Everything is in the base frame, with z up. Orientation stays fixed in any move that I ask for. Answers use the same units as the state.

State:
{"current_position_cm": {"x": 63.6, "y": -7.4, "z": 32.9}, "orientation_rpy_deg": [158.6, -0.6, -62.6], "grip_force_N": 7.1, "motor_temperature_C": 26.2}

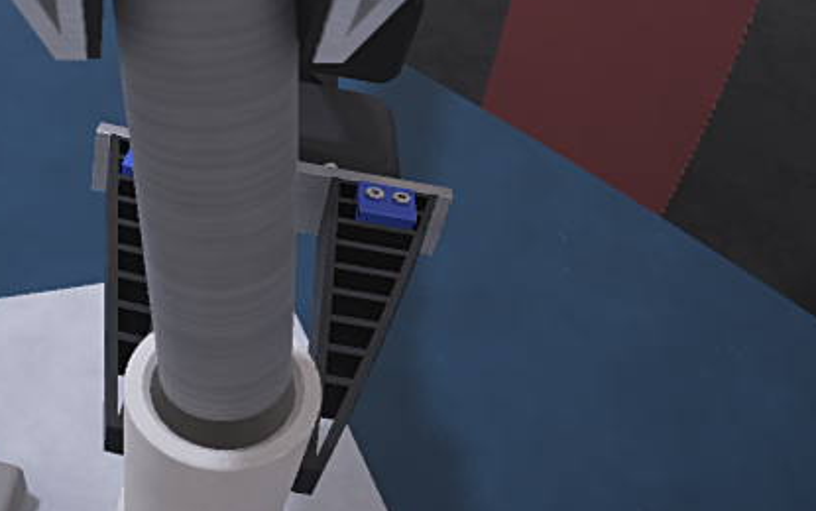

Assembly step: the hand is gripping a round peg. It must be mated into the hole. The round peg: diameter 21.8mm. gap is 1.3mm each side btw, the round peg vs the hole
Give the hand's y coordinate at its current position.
-7.4 cm
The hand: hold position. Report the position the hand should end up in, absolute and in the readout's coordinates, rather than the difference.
{"x": 63.6, "y": -7.4, "z": 32.9}
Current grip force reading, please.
7.1 N
